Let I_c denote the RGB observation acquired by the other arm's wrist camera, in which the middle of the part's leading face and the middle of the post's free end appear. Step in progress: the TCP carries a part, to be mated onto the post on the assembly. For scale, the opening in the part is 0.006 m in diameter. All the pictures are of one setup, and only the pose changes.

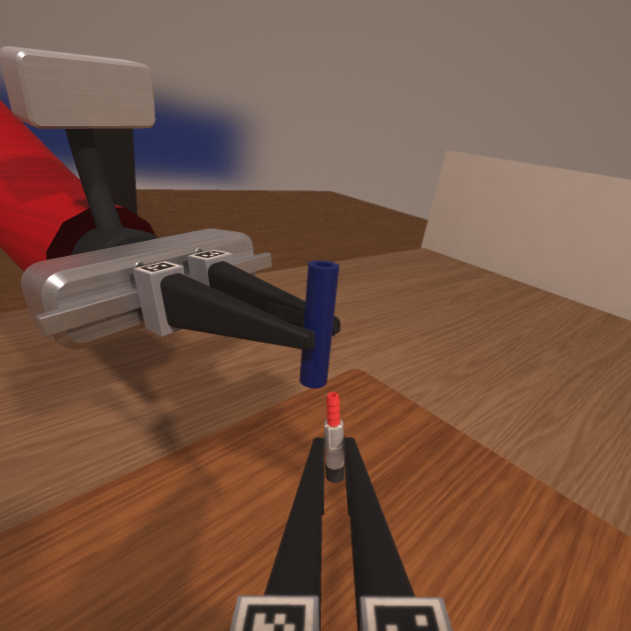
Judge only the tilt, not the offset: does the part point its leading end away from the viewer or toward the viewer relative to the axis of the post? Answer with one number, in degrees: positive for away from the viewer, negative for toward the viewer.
0
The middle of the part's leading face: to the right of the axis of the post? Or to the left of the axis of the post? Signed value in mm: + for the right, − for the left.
-8
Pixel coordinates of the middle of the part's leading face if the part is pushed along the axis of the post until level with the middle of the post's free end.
(313, 391)

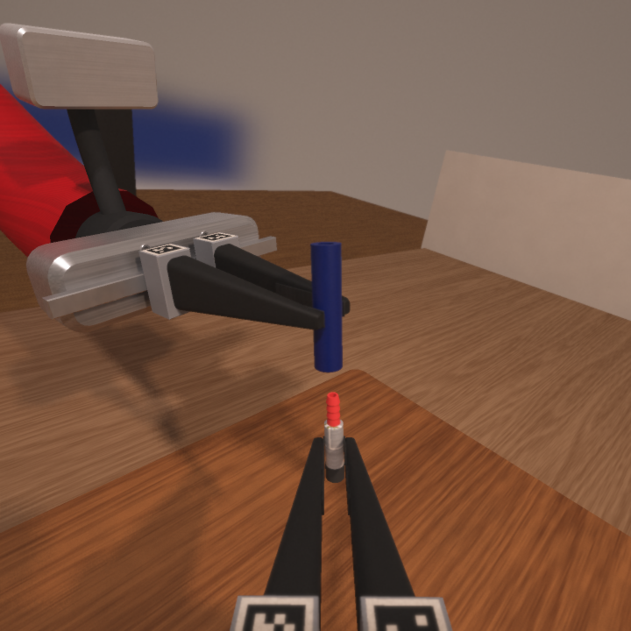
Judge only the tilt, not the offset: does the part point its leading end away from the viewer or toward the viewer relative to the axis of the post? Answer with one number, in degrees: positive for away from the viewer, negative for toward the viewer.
-6
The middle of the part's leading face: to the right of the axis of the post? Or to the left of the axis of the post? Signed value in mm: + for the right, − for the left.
-1
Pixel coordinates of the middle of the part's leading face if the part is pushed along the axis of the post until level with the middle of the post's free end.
(329, 390)

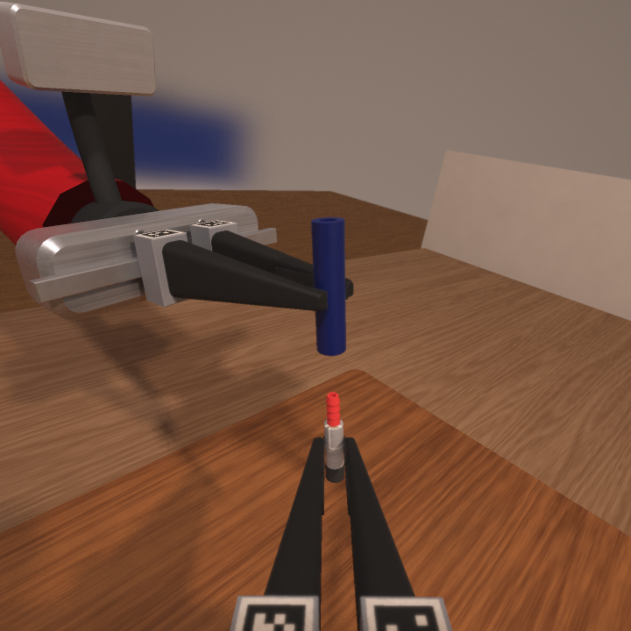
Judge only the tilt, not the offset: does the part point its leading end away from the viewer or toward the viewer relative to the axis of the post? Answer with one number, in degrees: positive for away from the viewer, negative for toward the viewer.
0
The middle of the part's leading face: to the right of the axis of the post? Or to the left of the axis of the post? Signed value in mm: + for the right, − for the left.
0
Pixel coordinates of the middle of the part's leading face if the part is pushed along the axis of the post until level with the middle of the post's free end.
(332, 395)

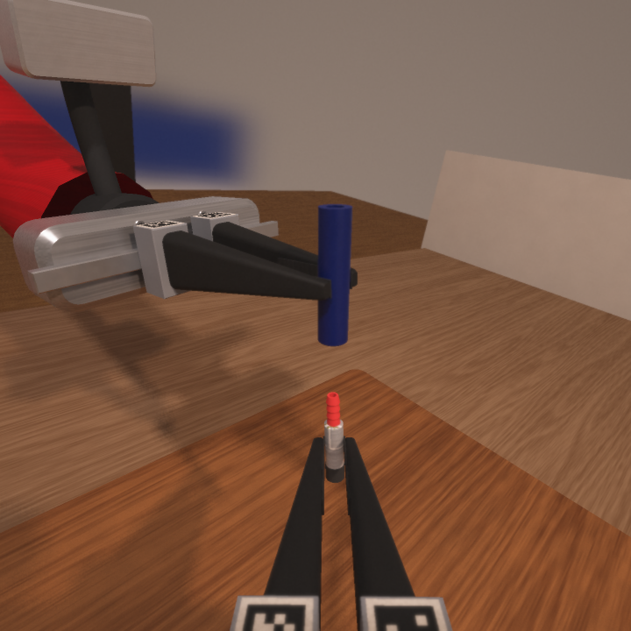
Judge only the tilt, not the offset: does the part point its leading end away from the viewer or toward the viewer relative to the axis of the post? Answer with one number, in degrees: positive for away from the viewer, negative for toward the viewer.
1
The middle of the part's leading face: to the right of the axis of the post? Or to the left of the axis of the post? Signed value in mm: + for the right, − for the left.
1
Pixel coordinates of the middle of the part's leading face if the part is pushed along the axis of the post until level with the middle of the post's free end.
(334, 396)

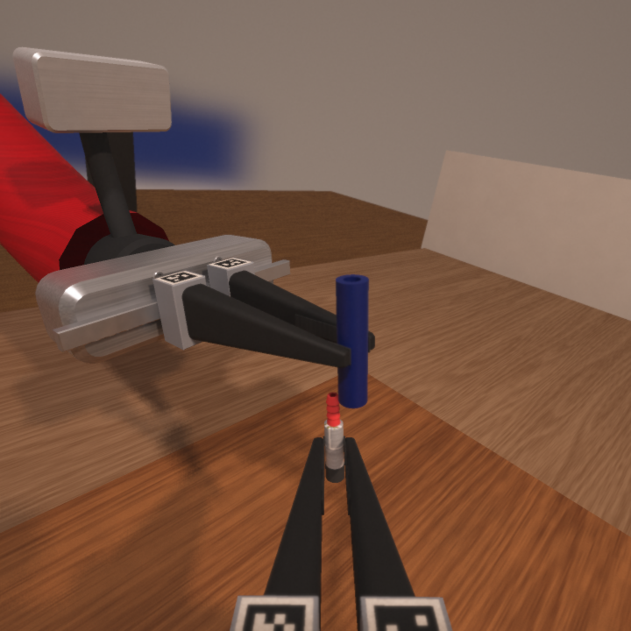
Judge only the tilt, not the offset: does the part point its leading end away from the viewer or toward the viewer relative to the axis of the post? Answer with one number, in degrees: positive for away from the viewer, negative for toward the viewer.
0
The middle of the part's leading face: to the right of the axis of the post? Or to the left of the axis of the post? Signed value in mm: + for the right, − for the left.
8
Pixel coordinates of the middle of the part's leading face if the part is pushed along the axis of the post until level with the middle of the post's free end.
(352, 403)

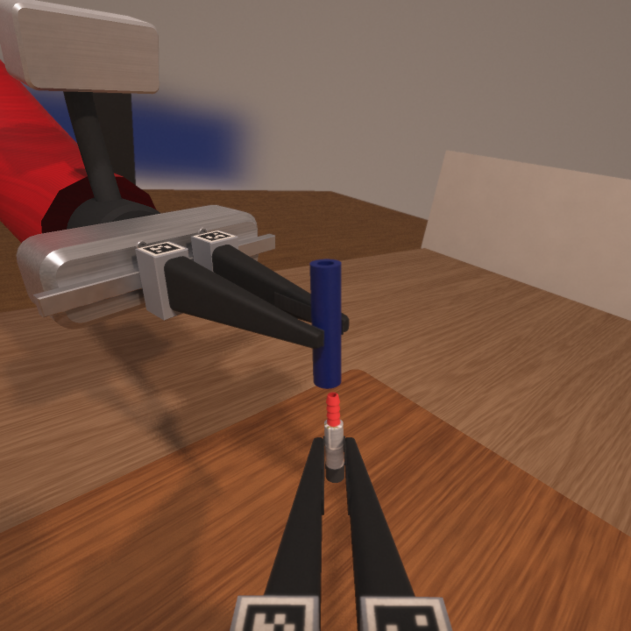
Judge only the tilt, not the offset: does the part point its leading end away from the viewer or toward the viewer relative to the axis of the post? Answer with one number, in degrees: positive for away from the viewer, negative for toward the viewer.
0
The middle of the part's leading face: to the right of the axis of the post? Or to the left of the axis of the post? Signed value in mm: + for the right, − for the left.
-2
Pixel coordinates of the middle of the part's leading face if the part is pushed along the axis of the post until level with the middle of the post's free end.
(327, 392)

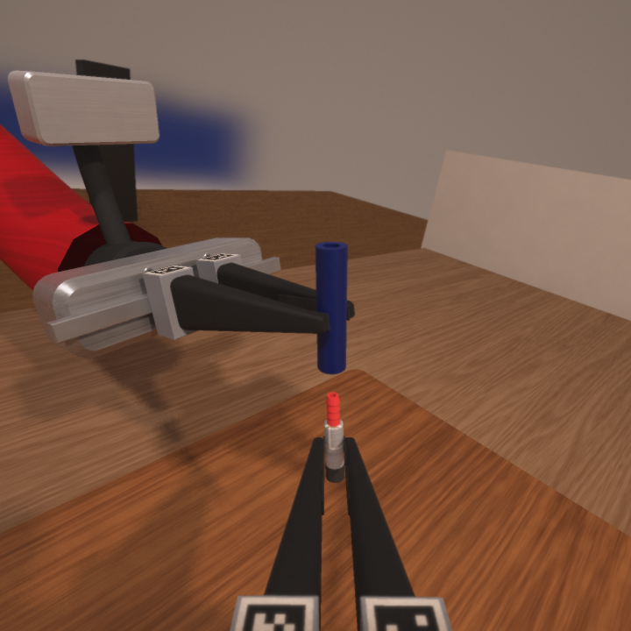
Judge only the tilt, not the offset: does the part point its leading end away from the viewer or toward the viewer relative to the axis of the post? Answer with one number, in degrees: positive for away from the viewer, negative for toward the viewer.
1
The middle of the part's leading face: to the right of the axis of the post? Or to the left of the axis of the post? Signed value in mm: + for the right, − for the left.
0
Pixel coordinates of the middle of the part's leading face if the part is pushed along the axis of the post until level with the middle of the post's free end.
(332, 392)

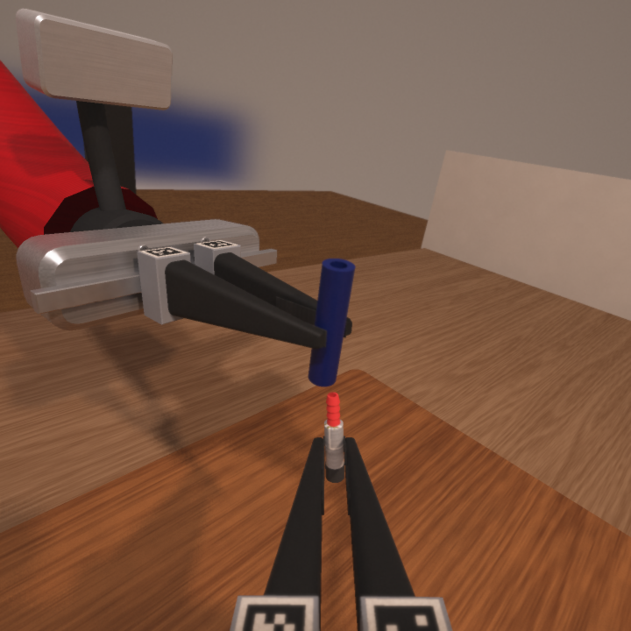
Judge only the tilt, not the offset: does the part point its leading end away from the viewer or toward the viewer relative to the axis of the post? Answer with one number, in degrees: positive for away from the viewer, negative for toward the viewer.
8
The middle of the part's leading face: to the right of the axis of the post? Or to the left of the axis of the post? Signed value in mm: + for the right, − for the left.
-4
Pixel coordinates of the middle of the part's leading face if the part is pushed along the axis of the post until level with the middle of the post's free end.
(322, 393)
